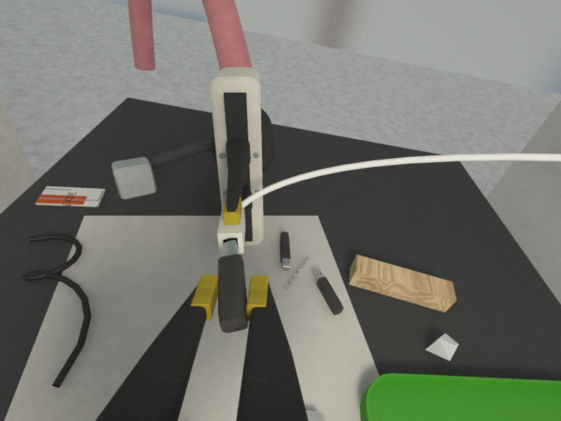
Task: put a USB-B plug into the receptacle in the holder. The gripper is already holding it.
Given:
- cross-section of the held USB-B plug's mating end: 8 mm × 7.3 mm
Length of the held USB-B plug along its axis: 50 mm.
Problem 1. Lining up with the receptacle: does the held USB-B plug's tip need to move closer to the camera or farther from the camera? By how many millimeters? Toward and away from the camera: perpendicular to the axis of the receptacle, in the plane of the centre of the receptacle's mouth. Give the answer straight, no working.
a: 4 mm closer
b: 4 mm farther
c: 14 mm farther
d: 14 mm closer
b
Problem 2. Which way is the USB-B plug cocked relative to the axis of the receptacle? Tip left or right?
left
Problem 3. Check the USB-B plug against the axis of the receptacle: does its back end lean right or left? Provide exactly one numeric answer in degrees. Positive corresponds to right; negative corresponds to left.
7
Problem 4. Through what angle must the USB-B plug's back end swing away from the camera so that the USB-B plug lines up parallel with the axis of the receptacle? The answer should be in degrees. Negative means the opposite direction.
-5
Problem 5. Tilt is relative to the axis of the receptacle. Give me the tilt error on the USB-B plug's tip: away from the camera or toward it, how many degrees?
Toward the camera, 5°
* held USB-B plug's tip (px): (230, 246)
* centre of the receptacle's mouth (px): (230, 244)
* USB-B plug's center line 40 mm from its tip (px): (233, 306)
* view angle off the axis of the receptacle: 37 degrees
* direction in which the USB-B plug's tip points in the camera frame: [-0.16, -0.59, 0.79]
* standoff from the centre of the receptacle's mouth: 7 mm
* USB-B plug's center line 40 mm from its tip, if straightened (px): (223, 300)
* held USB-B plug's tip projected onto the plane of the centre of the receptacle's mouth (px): (231, 238)
